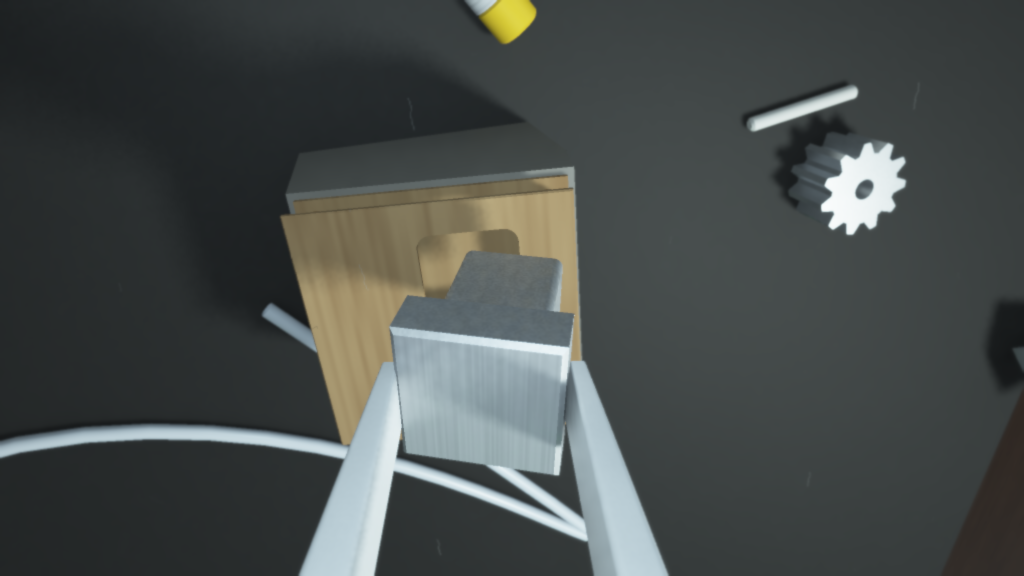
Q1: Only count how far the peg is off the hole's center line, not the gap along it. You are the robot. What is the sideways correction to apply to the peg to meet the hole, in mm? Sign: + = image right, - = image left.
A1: -10 mm

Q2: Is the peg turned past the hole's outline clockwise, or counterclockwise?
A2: clockwise

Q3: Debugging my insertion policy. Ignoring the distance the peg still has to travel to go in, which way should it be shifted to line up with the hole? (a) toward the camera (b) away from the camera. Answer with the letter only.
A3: b

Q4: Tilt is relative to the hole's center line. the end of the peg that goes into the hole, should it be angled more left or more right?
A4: left

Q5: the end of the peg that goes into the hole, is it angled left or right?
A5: right

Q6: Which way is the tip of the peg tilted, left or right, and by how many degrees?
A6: Right, 12 degrees

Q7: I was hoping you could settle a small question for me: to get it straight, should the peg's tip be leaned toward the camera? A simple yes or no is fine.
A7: No

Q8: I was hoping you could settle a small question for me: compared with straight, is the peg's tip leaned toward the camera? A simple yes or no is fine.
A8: Yes
